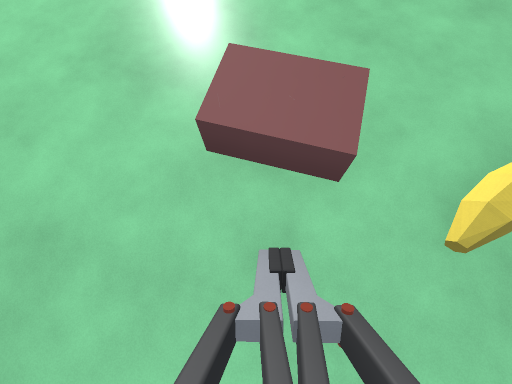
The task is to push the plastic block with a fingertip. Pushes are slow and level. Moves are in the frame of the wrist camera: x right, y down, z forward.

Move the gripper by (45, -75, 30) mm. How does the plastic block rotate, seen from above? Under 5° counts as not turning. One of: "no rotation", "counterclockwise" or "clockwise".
counterclockwise
